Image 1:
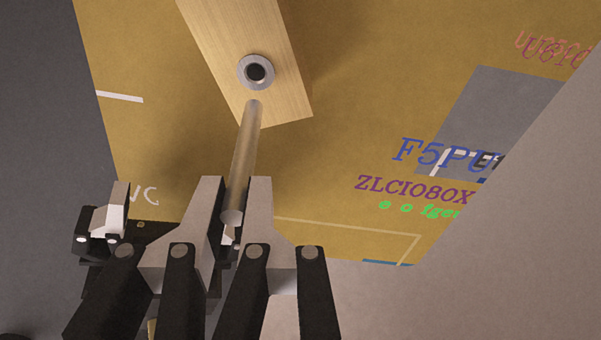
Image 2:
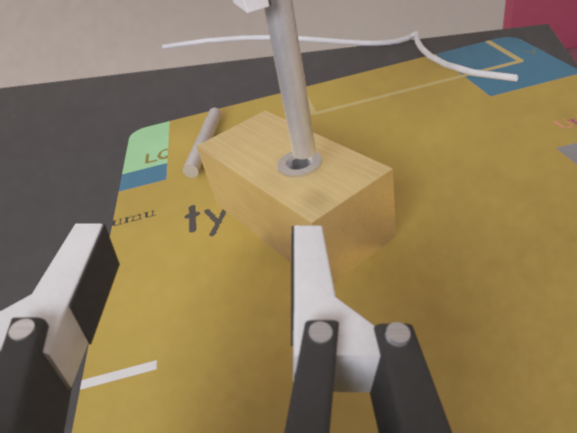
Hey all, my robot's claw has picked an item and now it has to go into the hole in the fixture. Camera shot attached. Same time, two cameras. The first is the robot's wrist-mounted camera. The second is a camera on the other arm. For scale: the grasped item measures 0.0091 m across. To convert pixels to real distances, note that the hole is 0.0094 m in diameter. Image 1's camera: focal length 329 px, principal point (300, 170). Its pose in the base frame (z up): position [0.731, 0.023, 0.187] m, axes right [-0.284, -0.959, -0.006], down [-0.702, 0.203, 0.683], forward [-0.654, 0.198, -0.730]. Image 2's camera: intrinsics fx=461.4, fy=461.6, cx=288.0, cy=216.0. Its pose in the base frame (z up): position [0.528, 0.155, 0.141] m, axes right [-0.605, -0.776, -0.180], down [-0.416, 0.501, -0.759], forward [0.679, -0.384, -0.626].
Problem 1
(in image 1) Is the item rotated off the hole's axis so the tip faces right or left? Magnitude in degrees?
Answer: 0°
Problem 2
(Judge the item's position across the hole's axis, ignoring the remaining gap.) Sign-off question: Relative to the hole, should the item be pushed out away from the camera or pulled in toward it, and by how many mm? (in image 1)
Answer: In toward the camera, 11.9 mm
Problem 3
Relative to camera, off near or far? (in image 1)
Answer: Far
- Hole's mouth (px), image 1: (255, 73)
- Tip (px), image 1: (254, 107)
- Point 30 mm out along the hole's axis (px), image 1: (248, 106)
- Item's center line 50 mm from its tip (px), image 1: (240, 178)
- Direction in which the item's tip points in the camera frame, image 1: [0.00, -0.68, 0.73]
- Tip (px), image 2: (304, 152)
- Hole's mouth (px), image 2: (299, 161)
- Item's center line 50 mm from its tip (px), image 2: (280, 17)
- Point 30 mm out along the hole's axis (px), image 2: (285, 95)
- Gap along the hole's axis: 11.1 mm
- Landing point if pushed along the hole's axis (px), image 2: (309, 176)
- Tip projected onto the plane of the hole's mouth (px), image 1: (256, 95)
